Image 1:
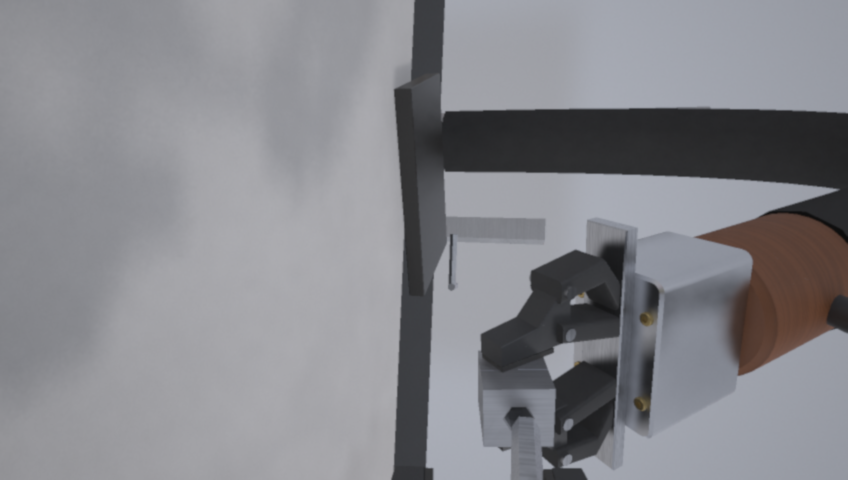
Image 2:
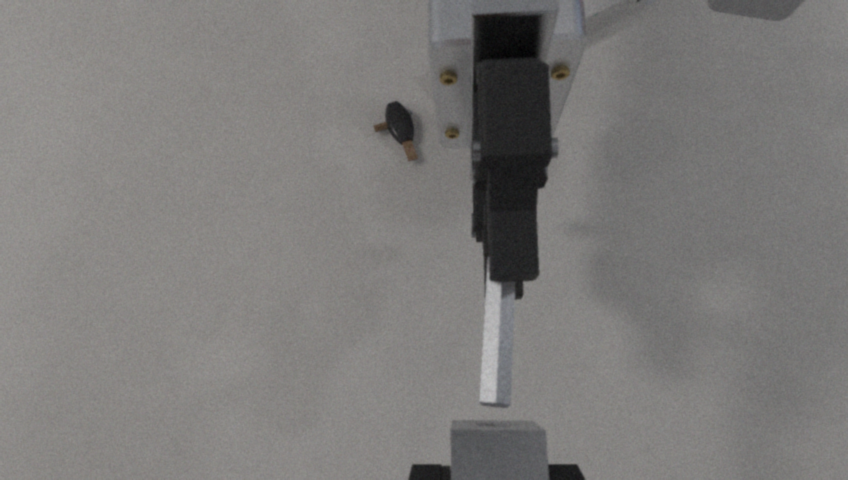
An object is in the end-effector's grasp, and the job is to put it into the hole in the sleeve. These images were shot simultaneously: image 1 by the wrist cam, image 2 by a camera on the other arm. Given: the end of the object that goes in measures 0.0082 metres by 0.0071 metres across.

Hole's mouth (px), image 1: [518, 418]
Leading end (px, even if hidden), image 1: [525, 427]
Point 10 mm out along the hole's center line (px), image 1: [523, 440]
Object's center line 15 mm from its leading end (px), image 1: [526, 458]
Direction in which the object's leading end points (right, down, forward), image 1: [0.18, -0.18, 0.97]
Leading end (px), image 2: [494, 406]
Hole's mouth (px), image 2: [494, 424]
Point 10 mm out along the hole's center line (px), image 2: [493, 380]
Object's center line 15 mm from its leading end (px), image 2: [497, 341]
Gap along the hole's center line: 4.2 mm
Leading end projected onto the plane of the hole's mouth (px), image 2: [495, 425]
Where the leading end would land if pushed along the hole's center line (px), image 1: [523, 418]
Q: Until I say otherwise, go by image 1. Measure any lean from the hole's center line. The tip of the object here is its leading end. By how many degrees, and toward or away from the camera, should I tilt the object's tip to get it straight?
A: 7.1 degrees, toward the camera.
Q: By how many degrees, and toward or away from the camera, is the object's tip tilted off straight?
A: 7.1 degrees, away from the camera.
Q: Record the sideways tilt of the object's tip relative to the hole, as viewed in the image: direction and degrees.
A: Right, 6.7°
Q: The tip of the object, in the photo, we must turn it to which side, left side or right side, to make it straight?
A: left
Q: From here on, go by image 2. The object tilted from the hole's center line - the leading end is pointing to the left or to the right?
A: Left
